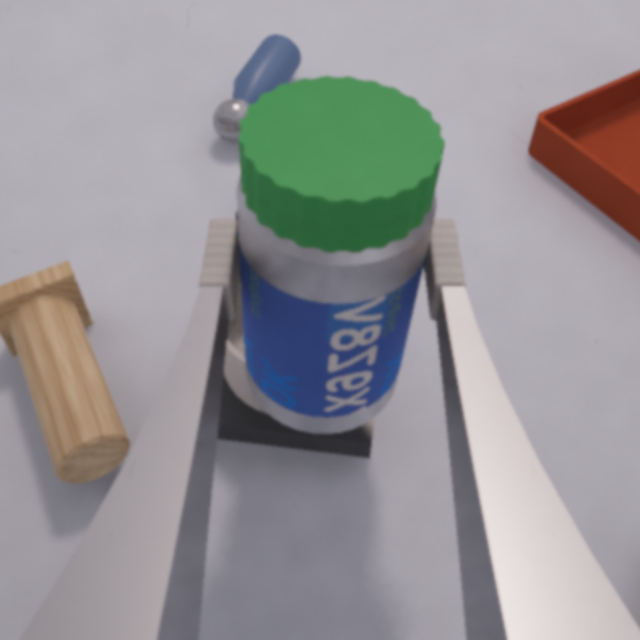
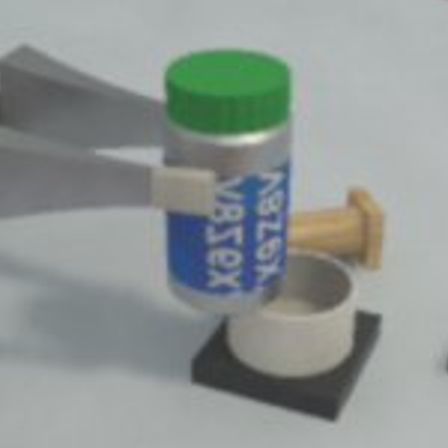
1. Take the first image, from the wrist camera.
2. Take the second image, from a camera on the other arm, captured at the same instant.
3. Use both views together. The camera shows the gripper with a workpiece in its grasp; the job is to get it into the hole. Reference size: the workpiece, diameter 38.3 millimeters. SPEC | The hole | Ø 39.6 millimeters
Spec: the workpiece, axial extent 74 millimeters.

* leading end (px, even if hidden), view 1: [321, 368]
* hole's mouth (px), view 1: [291, 306]
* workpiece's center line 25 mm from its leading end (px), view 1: [327, 306]
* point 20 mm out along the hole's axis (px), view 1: [289, 258]
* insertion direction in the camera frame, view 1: [-0.02, 0.70, 0.72]
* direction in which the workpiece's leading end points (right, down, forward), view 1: [-0.06, 0.71, 0.70]
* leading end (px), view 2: [226, 283]
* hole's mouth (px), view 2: [292, 282]
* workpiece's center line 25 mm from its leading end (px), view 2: [226, 218]
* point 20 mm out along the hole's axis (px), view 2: [294, 230]
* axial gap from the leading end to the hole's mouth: 0.0013 m
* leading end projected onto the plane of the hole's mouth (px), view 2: [226, 286]
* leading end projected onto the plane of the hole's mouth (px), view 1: [321, 370]
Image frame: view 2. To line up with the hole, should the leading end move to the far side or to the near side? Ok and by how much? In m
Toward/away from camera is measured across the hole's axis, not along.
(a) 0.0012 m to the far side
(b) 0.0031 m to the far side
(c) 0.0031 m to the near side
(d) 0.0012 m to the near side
b
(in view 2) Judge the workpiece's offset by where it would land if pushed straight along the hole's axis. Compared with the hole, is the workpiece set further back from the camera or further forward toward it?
Further forward
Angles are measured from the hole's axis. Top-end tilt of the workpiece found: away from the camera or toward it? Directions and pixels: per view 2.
The top end is tilted 2.7° toward the camera.
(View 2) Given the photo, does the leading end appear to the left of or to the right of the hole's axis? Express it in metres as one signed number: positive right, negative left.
-0.0219
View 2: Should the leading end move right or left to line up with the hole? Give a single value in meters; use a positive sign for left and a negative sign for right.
-0.0219
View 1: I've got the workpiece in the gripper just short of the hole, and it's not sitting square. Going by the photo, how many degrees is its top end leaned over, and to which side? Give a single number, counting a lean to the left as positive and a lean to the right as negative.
-2.5°
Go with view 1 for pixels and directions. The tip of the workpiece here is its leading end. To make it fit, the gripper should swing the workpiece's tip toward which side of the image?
Right
